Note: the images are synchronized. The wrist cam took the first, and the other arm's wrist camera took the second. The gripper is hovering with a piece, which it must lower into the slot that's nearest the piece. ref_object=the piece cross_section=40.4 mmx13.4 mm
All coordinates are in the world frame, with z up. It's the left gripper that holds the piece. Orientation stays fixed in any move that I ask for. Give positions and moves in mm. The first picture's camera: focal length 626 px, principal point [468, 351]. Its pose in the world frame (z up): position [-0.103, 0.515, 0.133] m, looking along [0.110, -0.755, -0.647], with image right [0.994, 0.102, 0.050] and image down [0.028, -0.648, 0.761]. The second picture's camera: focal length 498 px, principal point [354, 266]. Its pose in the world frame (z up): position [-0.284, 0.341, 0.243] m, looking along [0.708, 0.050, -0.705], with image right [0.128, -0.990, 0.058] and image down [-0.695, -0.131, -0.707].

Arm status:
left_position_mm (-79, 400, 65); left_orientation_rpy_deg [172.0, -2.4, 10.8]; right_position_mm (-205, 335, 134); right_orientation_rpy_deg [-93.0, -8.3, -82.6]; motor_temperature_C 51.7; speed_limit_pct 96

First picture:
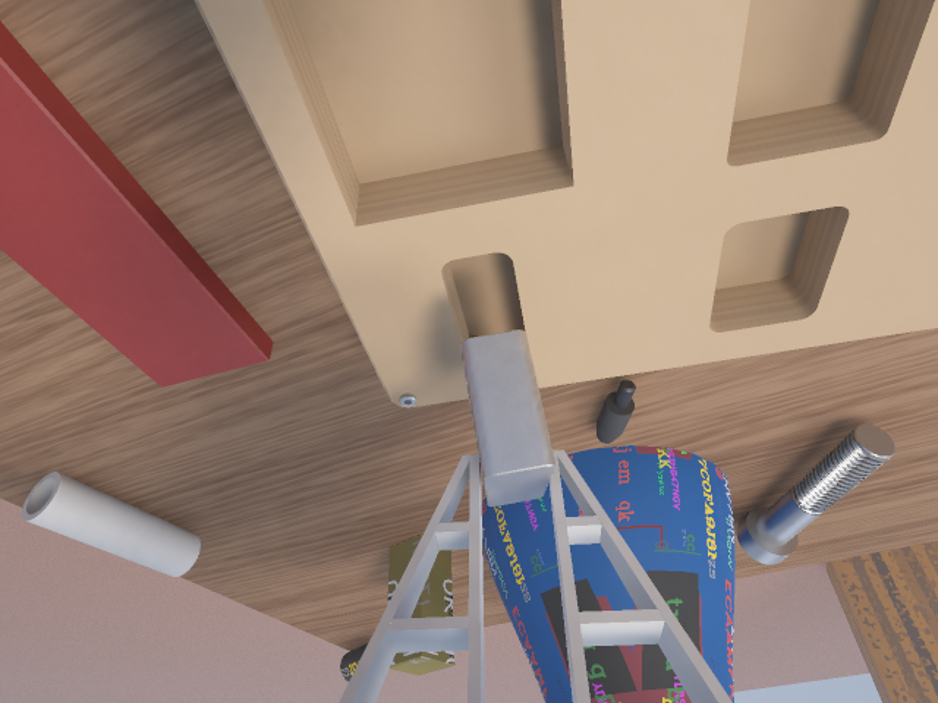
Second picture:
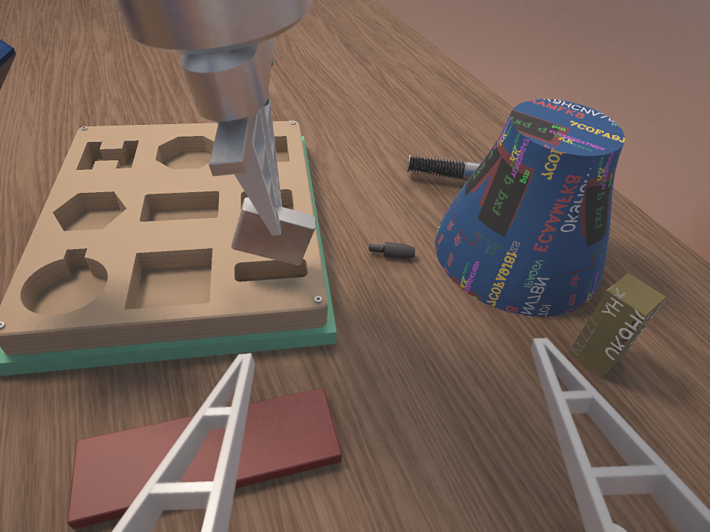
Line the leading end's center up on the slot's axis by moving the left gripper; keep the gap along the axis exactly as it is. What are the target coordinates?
(-79, 399, 65)
